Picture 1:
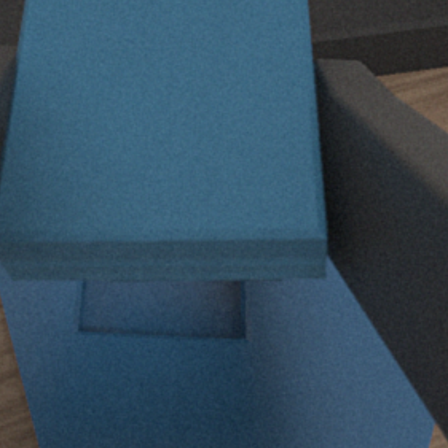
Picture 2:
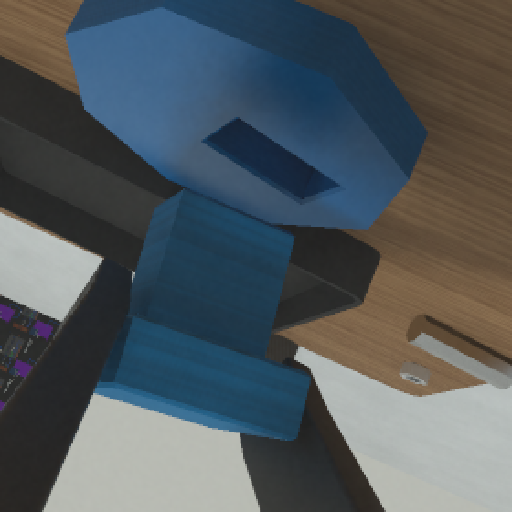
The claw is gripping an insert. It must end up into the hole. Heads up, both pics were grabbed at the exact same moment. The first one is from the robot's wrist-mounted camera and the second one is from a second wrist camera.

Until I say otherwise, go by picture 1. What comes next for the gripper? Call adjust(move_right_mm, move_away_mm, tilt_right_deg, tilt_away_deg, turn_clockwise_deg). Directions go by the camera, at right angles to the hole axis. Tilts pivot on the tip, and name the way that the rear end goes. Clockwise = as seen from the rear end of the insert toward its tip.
adjust(-4.9, -2.3, 8, 4, 0)
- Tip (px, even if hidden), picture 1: (193, 230)
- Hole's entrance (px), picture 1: (163, 280)
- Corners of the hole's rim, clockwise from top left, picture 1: (87, 228), (244, 235), (246, 337), (77, 329)
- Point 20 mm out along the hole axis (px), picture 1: (166, 235)
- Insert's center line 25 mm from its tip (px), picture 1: (178, 169)
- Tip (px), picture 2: (224, 217)
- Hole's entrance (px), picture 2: (271, 164)
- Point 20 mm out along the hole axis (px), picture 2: (241, 231)
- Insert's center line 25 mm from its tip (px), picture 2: (199, 310)
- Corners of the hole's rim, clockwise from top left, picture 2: (205, 142), (238, 120), (341, 188), (300, 202)
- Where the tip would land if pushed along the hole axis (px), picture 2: (252, 156)
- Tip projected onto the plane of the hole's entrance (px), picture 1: (189, 272)
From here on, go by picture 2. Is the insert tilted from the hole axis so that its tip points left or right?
Left
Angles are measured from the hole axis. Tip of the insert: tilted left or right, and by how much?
Left by 9°
